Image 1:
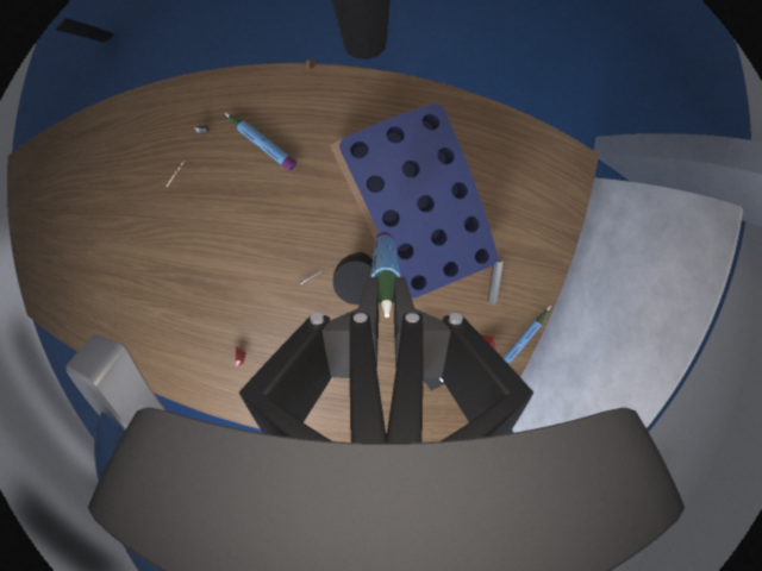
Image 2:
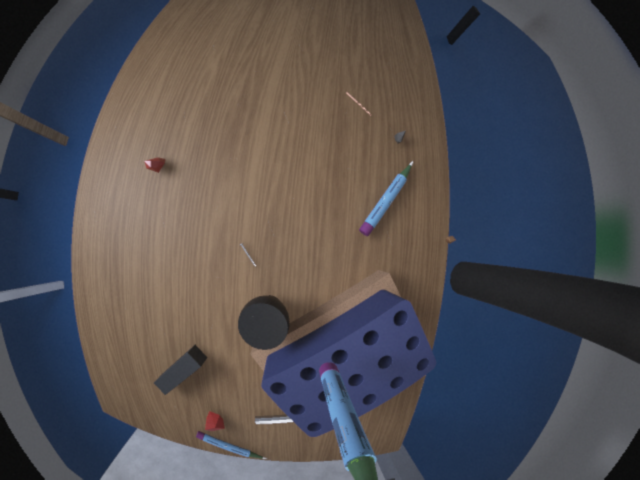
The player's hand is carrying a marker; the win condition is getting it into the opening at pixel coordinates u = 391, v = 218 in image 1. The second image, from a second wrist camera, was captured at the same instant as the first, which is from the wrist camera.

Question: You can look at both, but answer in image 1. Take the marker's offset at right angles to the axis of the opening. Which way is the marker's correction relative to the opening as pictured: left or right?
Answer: Right
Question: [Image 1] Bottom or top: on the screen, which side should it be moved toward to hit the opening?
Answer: top
